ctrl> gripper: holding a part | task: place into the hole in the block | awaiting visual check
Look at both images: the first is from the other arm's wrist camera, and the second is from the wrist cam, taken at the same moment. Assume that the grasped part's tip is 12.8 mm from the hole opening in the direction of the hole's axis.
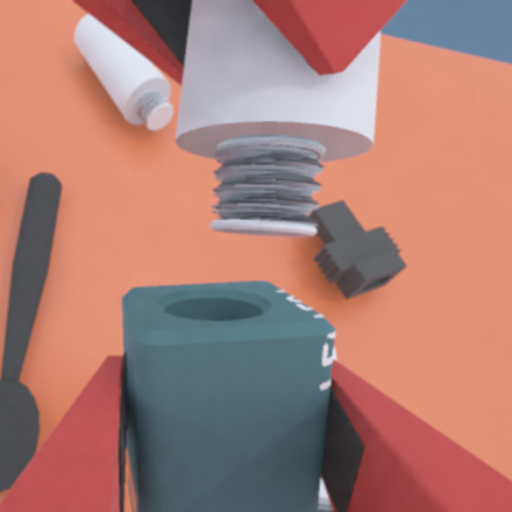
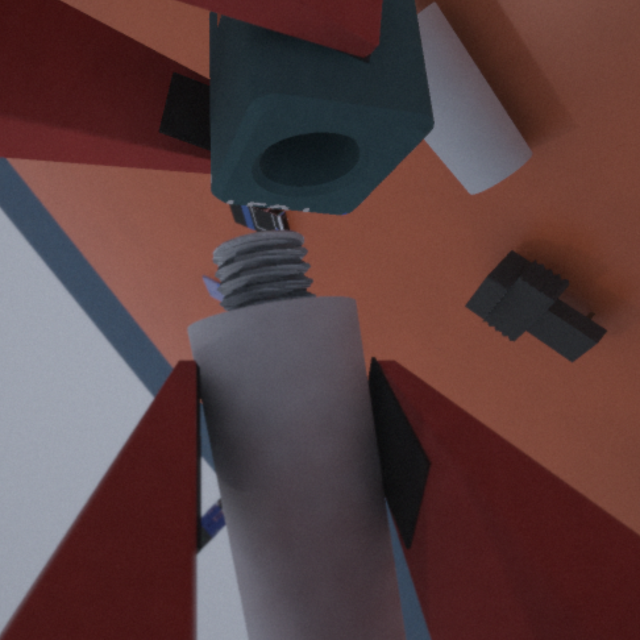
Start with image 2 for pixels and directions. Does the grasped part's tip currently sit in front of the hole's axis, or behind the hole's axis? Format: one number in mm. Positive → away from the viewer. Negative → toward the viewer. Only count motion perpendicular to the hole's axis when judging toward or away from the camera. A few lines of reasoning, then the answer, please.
Image 2: tip at [257, 244], hole at [309, 167]
Image 1: tip at [261, 233], hole at [213, 303]
Let g be the gap along the axis, d the offset away from image 2's camera, and s the offset to the right in image 2
s ≈ -9.3 mm
In image 2 it looks 11.4 mm out along the axis: 0.85 g + 0.53 d + 0.03 s = 11.4
In image 1 it looks 6.9 mm across the axis (right is positive): 0.8 d - 0.6 s = 6.9
Solving: g = 12.7 mm, d = 1.7 mm
So: +1.7
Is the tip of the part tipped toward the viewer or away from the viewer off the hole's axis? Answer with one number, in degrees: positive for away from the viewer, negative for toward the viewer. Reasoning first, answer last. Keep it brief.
If it were straight, the part would be seen about 65° from end-on
It's seen about 74° from end-on
Its rear end leans 74 - 65 = 9° away from the viewer, so its tip points toward the viewer
So: -9
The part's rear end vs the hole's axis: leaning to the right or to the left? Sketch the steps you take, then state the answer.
Tip at [257, 244]
50 mm back along its center line: [311, 558]
If it were straight, that would be at [270, 570]
The difference has a component of 40.7 px to the right
At about 6.95 px/mm, that's 40.7 / 6.95 = 5.9 mm
Its rear end leans asin(5.9 / 50) = 7° that way, so its tip points to the left
So: right
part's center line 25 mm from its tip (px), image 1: [278, 55]
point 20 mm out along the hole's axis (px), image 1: [215, 181]
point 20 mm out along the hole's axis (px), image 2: [317, 277]
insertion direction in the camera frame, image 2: [0.00, -0.95, 0.32]
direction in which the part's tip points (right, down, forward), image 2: [-0.14, -0.97, 0.18]
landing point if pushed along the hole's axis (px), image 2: [255, 177]
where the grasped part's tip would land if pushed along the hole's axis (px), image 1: [257, 315]
